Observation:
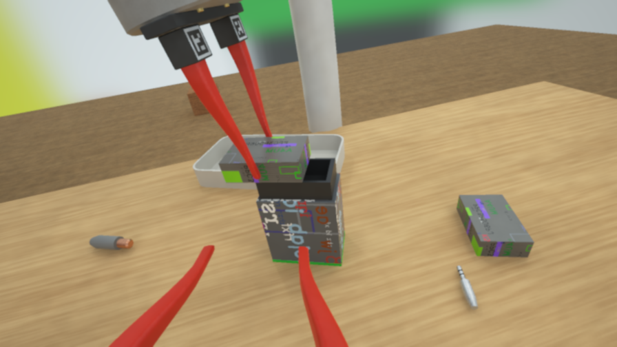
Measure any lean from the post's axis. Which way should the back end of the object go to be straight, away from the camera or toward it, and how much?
Away from the camera, 2.1 degrees.
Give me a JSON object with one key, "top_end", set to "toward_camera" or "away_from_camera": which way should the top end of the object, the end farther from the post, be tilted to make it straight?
{"top_end": "away_from_camera"}
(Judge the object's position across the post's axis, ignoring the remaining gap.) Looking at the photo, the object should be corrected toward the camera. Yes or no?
Yes
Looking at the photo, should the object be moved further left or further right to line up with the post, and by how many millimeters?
Further right, 20.0 mm
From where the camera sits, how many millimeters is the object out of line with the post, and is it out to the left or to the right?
20.0 mm, to the left
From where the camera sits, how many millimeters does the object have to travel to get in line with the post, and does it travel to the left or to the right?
20.0 mm, to the right
